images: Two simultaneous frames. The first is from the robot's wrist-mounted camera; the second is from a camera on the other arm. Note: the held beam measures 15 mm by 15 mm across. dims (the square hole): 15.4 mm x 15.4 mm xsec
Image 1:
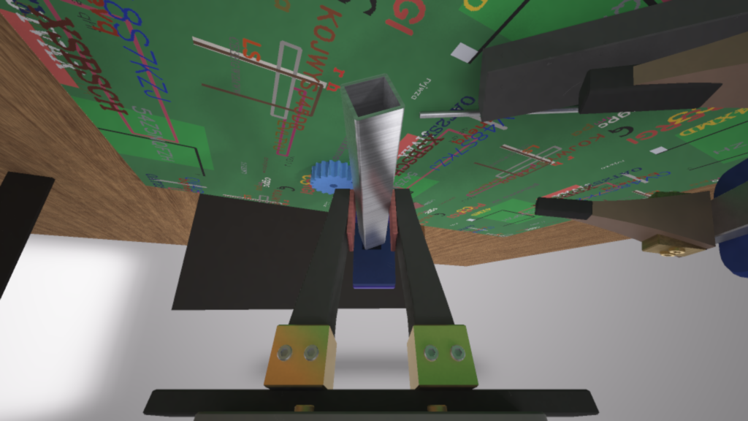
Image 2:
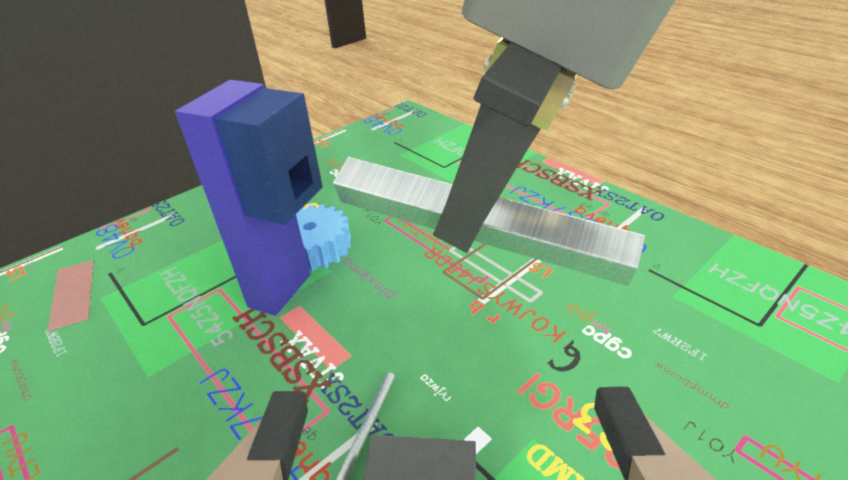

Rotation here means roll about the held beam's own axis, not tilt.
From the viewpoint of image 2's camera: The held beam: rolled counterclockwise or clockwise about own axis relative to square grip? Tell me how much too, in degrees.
20.4° counterclockwise

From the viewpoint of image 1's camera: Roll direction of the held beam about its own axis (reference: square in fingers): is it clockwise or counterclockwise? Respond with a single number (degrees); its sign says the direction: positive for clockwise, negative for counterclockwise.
-20.4

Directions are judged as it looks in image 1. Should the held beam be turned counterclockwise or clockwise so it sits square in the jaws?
Clockwise
